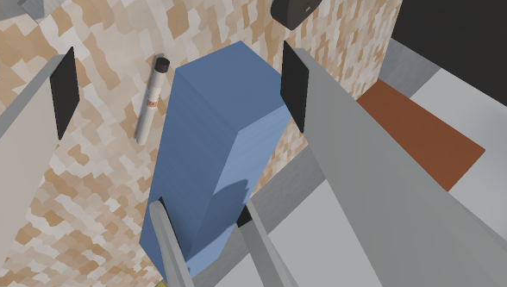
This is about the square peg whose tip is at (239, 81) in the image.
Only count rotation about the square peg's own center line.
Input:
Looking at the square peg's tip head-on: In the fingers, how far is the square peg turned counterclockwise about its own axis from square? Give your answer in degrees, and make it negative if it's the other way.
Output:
13

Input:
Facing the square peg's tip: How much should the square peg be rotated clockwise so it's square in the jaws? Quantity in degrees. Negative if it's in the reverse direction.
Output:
13
